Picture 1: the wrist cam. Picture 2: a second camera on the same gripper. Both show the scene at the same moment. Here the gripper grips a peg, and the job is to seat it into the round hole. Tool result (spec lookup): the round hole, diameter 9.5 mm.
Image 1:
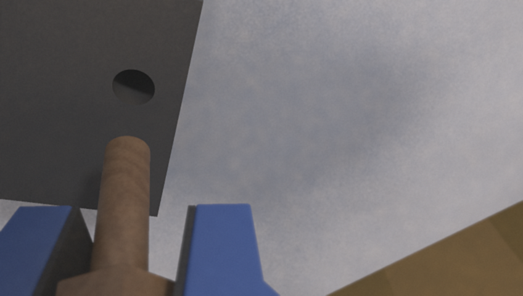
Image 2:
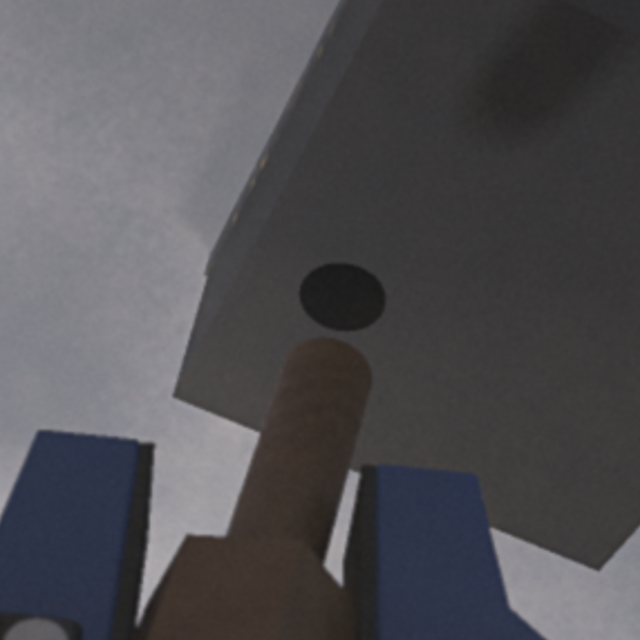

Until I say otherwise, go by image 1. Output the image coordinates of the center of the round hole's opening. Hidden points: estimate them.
(133, 87)
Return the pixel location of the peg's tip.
(127, 151)
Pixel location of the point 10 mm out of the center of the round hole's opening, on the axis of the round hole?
(128, 111)
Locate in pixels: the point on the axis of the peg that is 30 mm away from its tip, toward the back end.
(119, 280)
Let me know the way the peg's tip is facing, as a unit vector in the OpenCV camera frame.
[-0.18, -0.66, 0.73]
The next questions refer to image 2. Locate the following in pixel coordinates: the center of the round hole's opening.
(342, 297)
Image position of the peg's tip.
(328, 371)
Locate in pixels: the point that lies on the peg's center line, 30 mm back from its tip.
(264, 583)
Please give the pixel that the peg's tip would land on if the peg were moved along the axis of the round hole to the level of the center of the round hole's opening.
(348, 264)
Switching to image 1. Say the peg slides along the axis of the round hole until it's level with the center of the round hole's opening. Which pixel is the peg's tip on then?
(137, 105)
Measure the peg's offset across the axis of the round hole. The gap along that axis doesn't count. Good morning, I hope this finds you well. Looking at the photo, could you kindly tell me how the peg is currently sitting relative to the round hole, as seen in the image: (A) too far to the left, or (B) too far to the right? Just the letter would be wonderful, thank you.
B
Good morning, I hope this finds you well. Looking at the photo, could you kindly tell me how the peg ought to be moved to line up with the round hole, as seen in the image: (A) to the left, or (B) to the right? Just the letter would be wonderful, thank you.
A
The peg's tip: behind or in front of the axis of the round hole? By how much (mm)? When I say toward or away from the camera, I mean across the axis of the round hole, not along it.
behind, 4.4 mm
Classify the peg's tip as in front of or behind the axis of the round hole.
behind
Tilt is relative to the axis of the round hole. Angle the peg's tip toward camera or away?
away
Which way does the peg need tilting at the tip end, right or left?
Right
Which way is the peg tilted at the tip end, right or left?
Left
